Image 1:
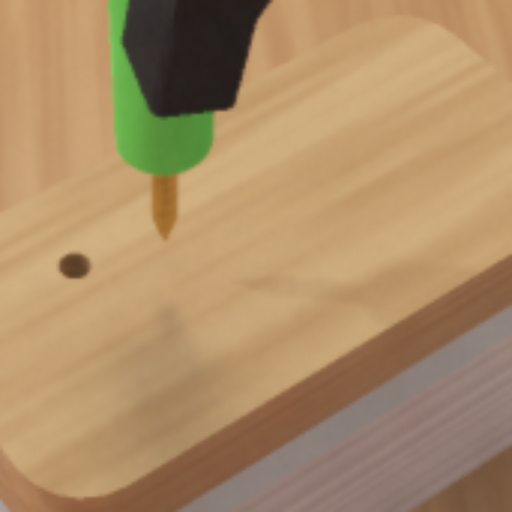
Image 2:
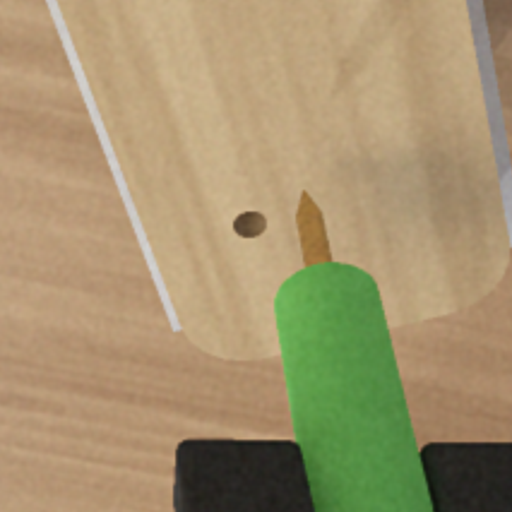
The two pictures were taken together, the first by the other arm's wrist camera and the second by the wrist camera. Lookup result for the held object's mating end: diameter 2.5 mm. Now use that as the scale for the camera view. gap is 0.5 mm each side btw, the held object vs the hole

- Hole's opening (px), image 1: (74, 265)
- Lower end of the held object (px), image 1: (165, 239)
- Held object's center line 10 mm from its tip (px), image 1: (164, 175)
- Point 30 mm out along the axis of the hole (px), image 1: (72, 57)
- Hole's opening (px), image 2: (249, 224)
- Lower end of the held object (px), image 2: (304, 191)
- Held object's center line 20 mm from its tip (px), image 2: (333, 339)
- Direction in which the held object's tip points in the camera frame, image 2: [0.03, -0.67, 0.74]
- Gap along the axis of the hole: 5.9 mm
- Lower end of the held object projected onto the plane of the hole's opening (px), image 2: (296, 156)
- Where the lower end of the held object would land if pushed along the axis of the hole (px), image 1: (162, 276)

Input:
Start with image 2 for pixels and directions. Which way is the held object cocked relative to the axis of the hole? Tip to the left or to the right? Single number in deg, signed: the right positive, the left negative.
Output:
1

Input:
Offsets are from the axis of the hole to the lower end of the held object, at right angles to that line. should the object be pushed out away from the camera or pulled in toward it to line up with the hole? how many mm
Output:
pushed out away from the camera, 7.2 mm

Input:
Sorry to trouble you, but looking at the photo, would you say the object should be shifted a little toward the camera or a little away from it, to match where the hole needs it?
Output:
away

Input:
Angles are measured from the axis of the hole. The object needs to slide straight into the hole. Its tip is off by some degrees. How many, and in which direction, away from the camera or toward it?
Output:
3 degrees, toward the camera.

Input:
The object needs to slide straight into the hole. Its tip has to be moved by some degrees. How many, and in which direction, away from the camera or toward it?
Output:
3 degrees, away from the camera.

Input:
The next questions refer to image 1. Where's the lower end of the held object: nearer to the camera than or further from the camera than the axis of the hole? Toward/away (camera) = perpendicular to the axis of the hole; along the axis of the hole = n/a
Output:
Nearer

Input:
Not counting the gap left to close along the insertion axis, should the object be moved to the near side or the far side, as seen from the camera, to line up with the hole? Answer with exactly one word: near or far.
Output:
far

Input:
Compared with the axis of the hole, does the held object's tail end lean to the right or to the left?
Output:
Left

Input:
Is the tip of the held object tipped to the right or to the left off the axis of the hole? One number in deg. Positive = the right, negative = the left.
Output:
3
